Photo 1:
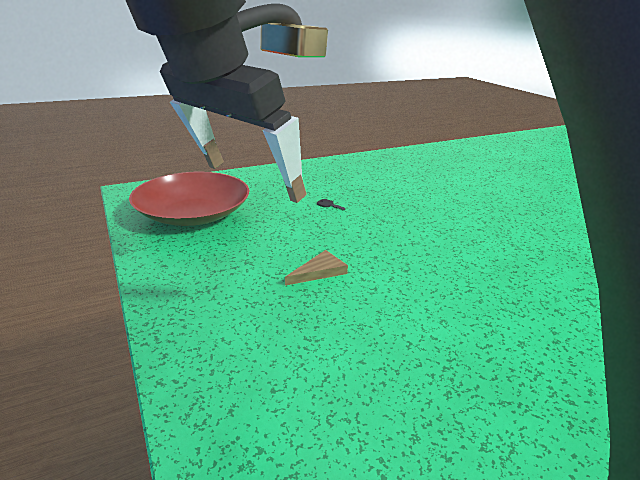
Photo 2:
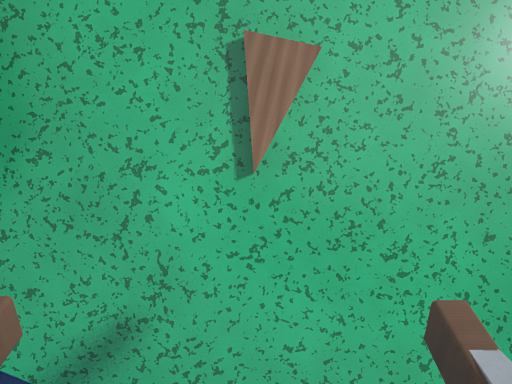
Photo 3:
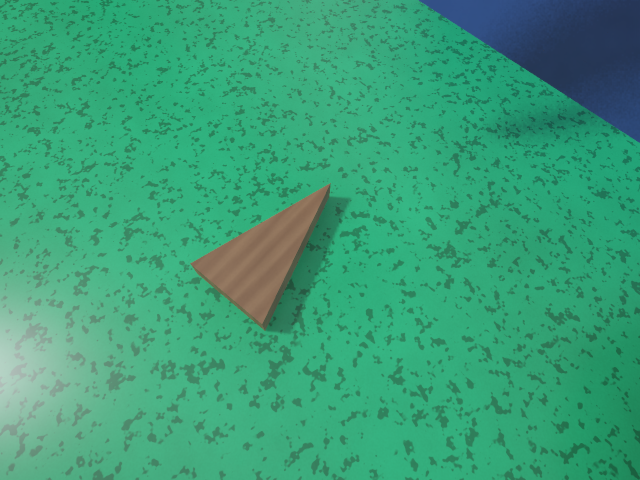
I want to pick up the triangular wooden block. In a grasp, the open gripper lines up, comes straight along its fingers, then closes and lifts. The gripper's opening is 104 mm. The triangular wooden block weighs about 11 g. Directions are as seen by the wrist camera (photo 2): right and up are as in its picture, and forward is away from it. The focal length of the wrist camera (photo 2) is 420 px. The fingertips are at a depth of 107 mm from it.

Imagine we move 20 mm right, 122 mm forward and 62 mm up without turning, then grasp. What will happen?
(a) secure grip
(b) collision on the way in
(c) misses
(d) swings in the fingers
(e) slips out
a

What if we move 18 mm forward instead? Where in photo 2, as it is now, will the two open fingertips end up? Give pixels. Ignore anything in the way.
[53, 298] and [401, 301]

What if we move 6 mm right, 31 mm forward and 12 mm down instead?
[88, 325] and [405, 328]

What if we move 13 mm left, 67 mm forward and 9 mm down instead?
[79, 288] and [329, 291]
